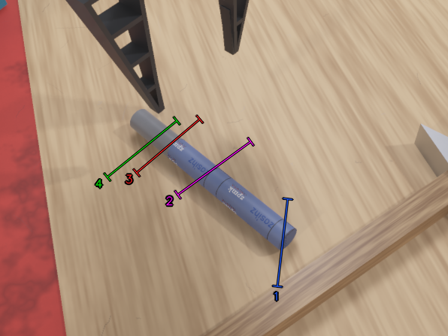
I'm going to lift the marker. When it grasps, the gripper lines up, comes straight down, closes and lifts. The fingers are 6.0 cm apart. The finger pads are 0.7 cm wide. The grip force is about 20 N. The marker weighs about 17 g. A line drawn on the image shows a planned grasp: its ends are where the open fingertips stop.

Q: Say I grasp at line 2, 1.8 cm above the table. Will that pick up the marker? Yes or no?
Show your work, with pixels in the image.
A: Open fingertips: [177, 194] and [250, 141]
Way in: clear.
Between the pads: nothing. They close 0.2 cm short of it.
Answer: No
